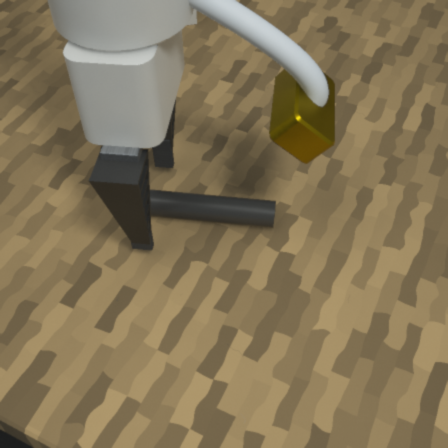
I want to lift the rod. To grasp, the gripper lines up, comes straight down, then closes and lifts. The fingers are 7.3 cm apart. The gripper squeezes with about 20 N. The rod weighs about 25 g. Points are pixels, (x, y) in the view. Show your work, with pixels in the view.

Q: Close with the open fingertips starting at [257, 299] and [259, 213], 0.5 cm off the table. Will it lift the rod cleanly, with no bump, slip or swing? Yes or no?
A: Way in: a finger hits the rod at [251, 199].
Answer: No
